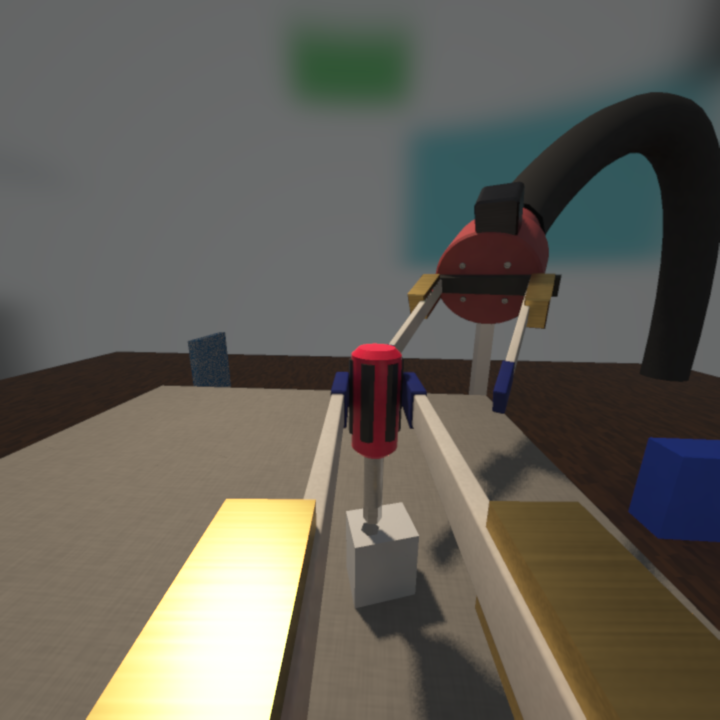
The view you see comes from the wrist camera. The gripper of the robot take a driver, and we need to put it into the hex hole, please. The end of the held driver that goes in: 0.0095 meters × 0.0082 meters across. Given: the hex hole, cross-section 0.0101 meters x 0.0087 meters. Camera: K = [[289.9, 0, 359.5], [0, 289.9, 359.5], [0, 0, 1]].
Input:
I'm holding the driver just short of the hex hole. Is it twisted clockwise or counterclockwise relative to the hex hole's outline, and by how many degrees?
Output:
Clockwise, 13 degrees.
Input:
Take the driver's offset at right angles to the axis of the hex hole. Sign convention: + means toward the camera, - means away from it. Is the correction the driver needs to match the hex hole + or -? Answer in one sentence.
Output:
The correction is -.
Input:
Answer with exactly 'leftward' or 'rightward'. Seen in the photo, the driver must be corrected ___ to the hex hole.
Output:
leftward
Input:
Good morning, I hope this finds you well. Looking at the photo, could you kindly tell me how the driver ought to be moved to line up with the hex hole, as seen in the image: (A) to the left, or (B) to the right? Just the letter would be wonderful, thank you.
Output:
A
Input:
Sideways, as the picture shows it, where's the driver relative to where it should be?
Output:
Too far right
